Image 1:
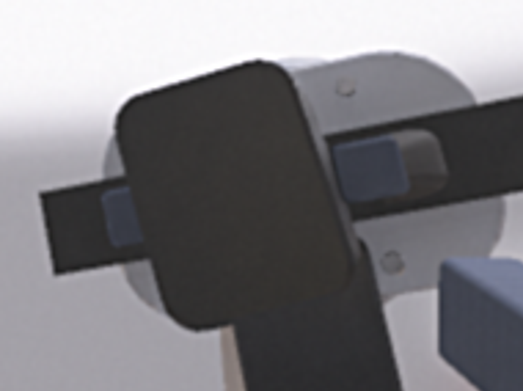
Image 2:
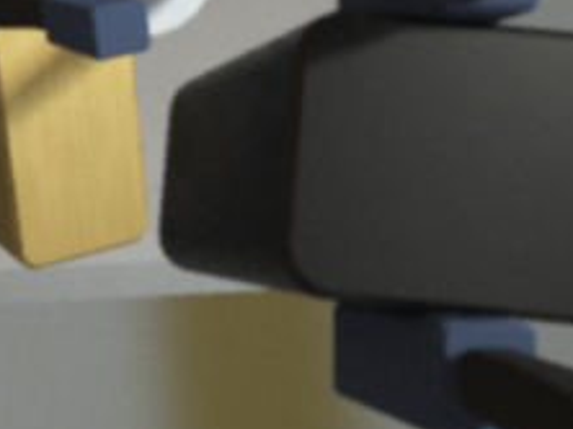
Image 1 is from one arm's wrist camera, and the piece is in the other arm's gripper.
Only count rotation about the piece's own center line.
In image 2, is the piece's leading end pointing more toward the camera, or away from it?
away

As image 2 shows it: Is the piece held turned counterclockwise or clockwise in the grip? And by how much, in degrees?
4 deg clockwise

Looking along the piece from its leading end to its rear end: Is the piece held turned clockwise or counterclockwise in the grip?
counterclockwise
